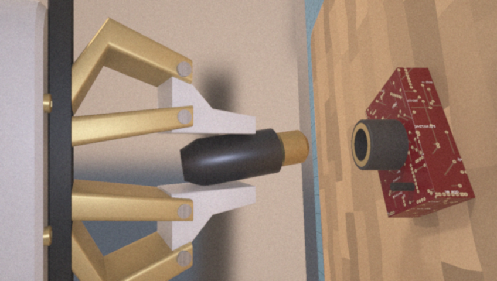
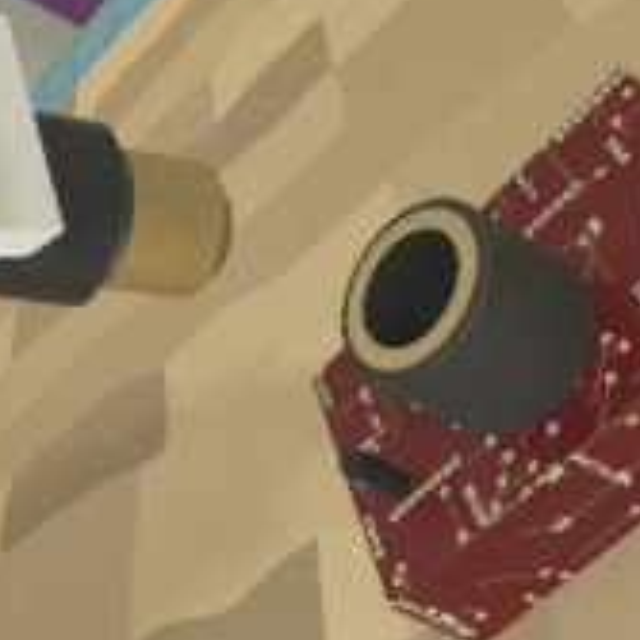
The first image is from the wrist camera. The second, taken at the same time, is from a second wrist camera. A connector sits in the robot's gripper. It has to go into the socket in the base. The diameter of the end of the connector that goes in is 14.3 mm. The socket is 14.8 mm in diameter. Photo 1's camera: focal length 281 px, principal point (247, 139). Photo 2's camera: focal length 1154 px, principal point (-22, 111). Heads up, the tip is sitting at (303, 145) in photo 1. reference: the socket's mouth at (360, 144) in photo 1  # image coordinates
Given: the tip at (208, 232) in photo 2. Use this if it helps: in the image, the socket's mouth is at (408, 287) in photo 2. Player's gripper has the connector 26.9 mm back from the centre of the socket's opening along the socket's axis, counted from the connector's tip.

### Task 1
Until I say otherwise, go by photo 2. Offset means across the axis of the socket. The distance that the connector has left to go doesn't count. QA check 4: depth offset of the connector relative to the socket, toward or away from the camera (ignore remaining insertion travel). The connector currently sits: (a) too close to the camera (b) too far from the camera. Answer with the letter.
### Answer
a
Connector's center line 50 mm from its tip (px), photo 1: (185, 164)
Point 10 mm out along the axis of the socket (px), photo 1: (338, 144)
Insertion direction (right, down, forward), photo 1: [1.00, 0.00, 0.01]
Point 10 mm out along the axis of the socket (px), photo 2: (339, 251)
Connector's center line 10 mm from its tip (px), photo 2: (120, 218)
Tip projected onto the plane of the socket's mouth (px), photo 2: (406, 333)
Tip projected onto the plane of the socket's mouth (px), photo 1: (366, 145)
